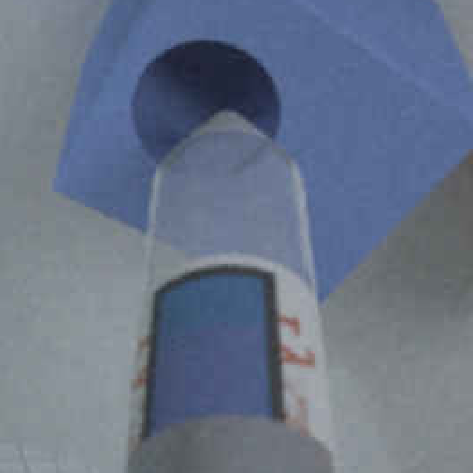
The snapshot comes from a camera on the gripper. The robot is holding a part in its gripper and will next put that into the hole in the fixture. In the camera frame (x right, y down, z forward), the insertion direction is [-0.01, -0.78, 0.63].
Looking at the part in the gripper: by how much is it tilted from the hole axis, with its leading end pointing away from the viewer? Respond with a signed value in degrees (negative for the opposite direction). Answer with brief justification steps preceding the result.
If it were straight, the part would be seen about 30° from end-on
It's seen about 30° from end-on
Its tail end leans 30 - 30 = 0°
So: 0
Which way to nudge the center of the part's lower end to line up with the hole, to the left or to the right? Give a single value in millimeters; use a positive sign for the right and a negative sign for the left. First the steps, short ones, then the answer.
Leading end at (227, 126), hole at (206, 115)
Gap along the axis ≈ 2.5 mm
Pushed straight in, it lands at (227, 120)
Its miss has a component of 21.1 px to the right
Scale that way ≈ 4.84 px/mm
Offset = 21.1 / 4.84 = 4.4 mm
So: -4.4
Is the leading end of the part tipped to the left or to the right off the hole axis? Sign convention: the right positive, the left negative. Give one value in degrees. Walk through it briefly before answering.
Leading end at (227, 126)
50 mm back along its center line: (228, 292)
If it were straight, that would be at (228, 292)
The difference has a component of 0.0 px to the left
At about 6.17 px/mm, that's 0.0 / 6.17 = 0.0 mm
Its tail end leans asin(0.0 / 50) = 0° that way
So: 0
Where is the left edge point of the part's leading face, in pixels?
(210, 126)
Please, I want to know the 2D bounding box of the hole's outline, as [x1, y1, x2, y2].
[131, 40, 280, 179]
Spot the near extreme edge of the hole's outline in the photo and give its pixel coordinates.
(205, 39)
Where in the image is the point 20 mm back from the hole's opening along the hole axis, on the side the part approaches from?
(204, 171)
